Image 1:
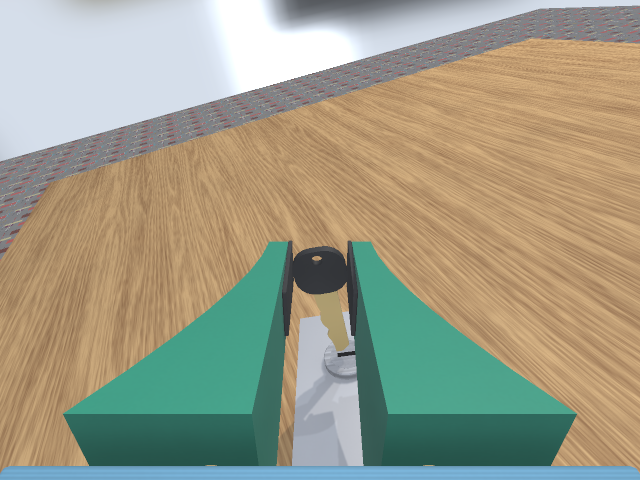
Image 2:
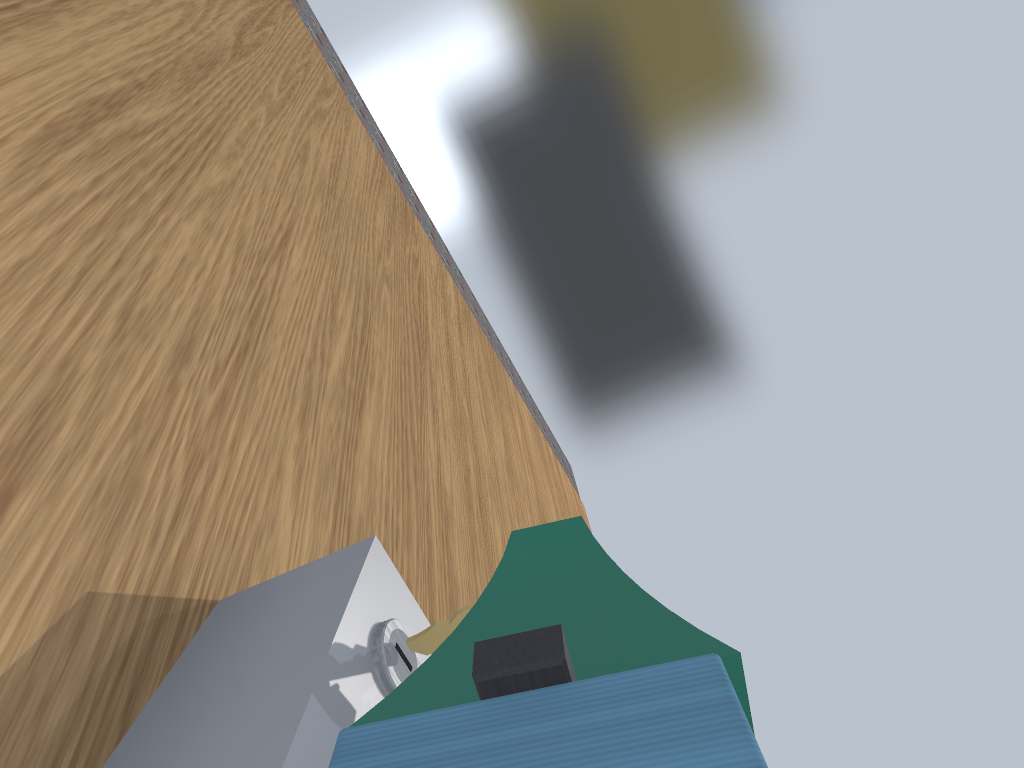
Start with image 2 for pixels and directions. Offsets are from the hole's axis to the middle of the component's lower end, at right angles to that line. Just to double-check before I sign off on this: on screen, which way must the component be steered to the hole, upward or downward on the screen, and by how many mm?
Downward, 2.5 mm

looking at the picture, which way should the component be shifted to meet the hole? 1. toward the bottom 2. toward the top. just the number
1

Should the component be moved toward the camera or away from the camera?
away from the camera

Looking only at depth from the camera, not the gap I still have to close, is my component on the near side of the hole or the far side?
It's on the near side.

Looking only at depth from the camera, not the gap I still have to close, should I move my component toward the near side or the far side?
Toward the far side.
